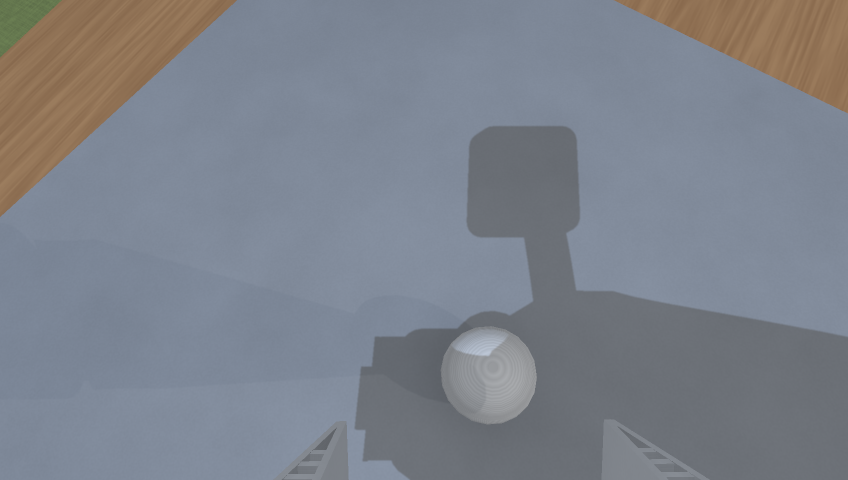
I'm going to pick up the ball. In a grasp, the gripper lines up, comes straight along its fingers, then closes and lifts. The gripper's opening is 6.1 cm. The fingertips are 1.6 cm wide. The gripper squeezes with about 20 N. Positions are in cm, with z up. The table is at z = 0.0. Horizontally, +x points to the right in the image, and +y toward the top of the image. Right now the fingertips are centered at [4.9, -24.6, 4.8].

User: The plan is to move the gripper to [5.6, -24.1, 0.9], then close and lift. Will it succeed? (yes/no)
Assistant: no
